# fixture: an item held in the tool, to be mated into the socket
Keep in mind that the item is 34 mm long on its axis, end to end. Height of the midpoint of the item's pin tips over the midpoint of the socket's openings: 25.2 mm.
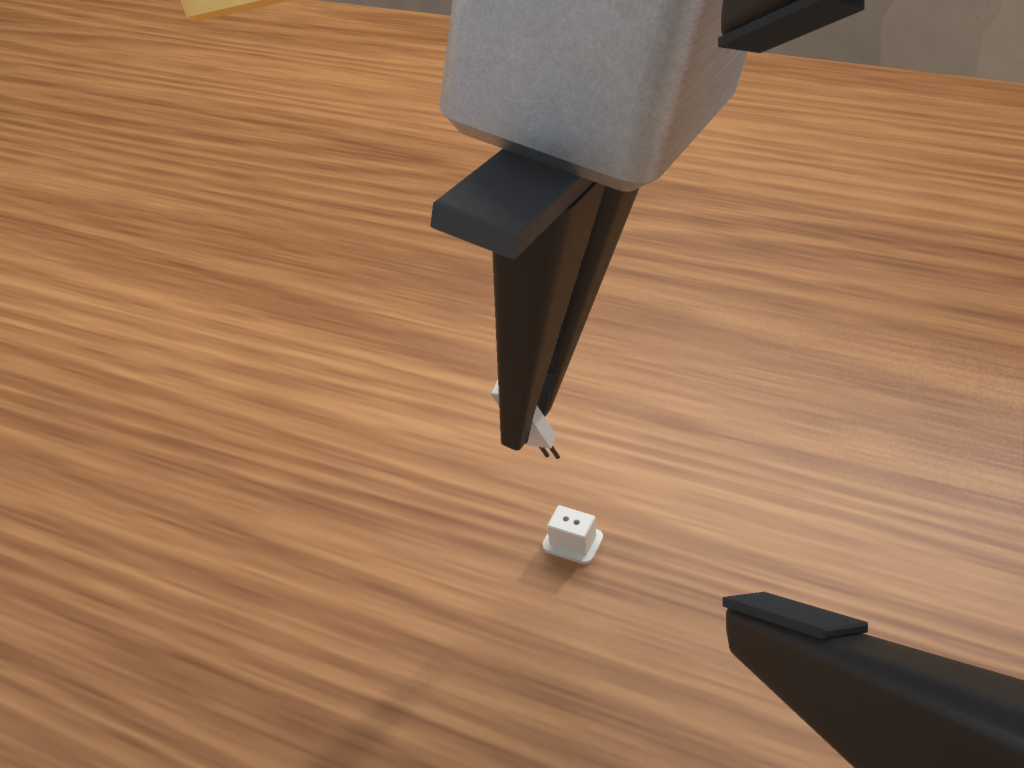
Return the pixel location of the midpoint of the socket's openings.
[571, 520]
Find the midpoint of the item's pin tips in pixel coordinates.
[552, 456]
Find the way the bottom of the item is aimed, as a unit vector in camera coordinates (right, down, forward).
[0.38, 0.57, 0.72]
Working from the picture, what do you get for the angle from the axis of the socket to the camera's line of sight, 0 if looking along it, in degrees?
39
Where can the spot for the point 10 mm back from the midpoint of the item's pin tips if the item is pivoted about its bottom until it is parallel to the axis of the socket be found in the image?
[550, 432]
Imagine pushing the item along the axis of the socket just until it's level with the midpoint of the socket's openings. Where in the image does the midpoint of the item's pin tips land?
[558, 512]
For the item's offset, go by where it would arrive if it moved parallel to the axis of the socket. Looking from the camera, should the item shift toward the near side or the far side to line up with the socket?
Near side
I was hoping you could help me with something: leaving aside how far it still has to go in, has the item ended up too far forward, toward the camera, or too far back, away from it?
back
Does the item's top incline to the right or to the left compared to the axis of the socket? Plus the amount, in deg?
18° left
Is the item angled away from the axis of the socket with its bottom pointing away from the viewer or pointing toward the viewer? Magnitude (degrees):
7° away
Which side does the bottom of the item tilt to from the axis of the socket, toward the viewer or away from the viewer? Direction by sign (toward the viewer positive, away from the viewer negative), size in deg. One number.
-7
